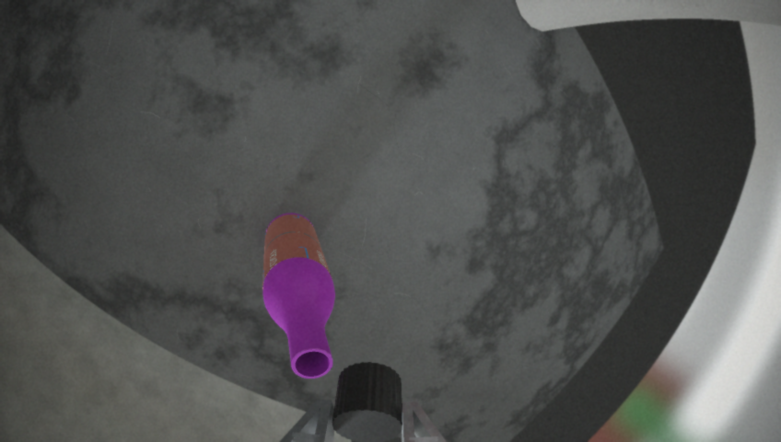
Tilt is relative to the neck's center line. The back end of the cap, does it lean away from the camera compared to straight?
Yes
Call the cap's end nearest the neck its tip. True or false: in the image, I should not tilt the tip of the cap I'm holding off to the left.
False
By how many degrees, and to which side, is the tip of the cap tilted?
19° to the right
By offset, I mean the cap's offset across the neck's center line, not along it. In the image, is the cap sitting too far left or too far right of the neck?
Right
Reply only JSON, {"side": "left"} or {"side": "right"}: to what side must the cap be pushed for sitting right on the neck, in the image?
{"side": "left"}
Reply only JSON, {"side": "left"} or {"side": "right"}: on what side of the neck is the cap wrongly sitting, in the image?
{"side": "right"}
